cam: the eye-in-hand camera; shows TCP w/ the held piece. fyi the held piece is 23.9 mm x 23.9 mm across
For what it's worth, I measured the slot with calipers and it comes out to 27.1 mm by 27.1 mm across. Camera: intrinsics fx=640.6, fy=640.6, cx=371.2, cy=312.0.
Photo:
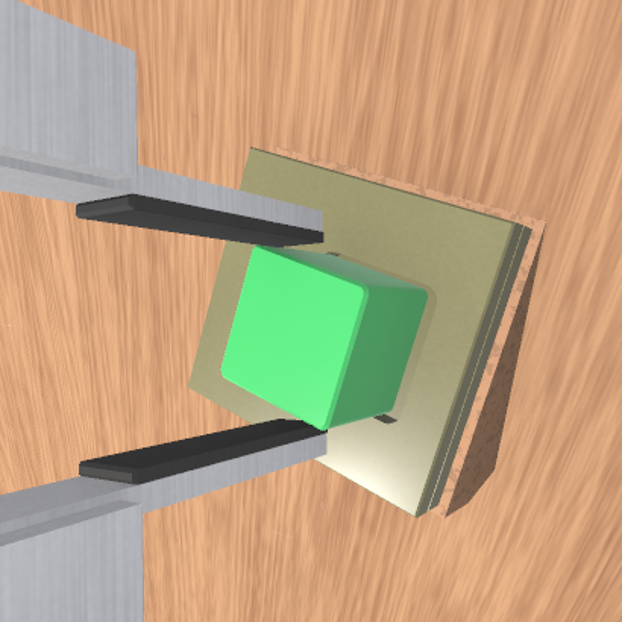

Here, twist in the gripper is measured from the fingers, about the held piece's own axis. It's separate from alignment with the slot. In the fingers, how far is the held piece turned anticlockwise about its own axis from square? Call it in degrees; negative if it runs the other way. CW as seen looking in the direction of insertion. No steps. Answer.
-21

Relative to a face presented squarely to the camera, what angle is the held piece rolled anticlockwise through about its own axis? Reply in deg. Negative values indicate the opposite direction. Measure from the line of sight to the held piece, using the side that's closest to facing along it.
-22

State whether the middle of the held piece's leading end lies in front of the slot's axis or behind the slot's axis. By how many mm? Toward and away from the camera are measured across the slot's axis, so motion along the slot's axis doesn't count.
1.2 mm in front

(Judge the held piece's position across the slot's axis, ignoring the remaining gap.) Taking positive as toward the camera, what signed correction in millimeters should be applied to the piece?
-1.2 mm

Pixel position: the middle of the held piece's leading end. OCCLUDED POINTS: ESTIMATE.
(358, 331)

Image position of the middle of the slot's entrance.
(358, 335)

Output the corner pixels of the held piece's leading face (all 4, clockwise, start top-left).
(327, 256), (427, 293), (390, 411), (296, 365)

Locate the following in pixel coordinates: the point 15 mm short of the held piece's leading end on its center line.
(311, 333)

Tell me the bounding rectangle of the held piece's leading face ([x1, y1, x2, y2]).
[296, 256, 427, 411]

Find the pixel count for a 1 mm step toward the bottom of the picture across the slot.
5.2

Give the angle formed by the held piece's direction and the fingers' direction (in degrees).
0

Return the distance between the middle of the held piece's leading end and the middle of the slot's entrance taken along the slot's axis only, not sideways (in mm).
2.2
